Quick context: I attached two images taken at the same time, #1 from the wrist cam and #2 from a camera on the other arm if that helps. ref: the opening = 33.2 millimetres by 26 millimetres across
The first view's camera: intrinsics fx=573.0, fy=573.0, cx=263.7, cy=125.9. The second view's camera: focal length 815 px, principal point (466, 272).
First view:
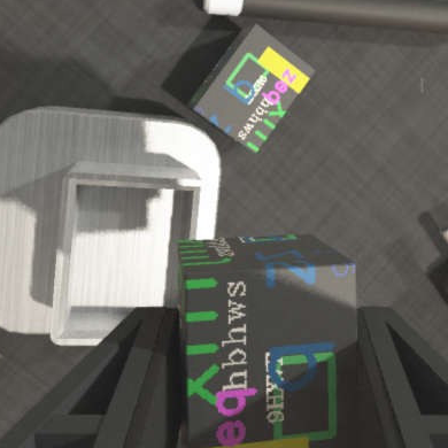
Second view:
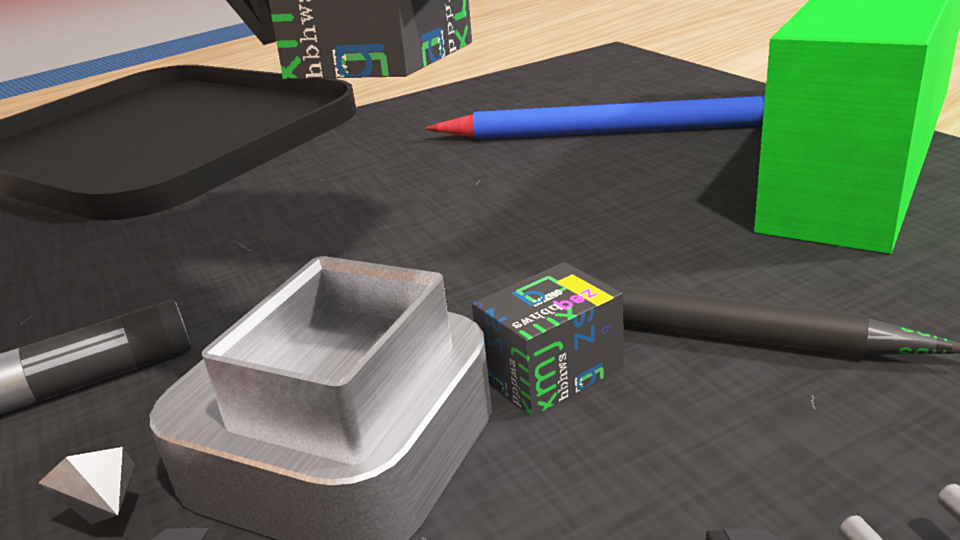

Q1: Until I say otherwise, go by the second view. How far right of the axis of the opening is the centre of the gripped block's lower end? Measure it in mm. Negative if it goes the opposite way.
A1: 17.4
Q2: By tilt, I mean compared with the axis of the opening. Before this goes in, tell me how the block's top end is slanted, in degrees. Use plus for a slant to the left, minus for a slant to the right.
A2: -2°
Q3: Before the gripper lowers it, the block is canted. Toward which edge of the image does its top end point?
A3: Right
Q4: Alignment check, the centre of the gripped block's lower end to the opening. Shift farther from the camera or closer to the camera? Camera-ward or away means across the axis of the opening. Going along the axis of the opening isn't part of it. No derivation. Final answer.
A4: farther
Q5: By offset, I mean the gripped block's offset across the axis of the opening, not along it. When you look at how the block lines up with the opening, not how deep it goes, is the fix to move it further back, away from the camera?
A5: Yes
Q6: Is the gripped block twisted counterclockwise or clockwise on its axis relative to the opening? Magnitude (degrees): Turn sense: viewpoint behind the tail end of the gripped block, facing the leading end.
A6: counterclockwise, 6°
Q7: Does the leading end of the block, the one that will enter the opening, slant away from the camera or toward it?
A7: toward
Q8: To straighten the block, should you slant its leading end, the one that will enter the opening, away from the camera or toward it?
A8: away
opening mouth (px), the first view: (130, 261)
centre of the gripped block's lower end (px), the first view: (246, 328)
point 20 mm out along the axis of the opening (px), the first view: (128, 294)
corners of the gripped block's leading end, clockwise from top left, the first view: (177, 240), (309, 233), (312, 412), (180, 427)
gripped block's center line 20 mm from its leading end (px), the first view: (273, 385)
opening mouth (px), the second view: (328, 312)
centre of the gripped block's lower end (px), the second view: (383, 60)
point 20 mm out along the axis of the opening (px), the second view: (307, 218)
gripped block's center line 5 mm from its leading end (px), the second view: (379, 27)
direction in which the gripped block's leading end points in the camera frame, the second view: [0.09, 0.91, 0.41]
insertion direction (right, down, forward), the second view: [0.10, 0.87, 0.49]
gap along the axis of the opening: 47.4 mm
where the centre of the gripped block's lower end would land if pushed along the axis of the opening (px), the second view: (422, 311)
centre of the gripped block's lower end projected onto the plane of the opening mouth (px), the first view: (209, 241)
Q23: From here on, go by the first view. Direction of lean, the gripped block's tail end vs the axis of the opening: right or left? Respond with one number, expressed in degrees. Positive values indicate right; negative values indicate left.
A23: 0
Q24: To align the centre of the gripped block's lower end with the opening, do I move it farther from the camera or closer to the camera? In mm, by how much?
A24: farther, 0.9 mm
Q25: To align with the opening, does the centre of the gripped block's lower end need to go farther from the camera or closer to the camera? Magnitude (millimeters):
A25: farther, 0.9 mm
